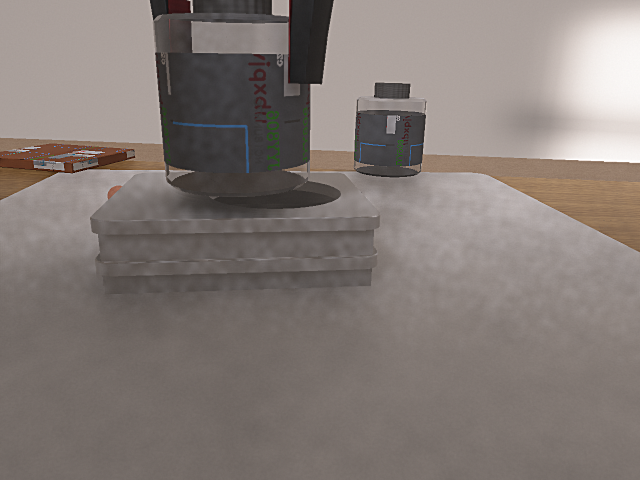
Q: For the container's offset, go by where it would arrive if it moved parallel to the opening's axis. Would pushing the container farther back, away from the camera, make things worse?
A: No
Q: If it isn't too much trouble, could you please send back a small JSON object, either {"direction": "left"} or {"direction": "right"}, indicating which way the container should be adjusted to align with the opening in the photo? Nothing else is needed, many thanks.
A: {"direction": "right"}
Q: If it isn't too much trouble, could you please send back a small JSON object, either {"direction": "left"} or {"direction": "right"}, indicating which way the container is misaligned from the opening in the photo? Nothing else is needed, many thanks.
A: {"direction": "left"}
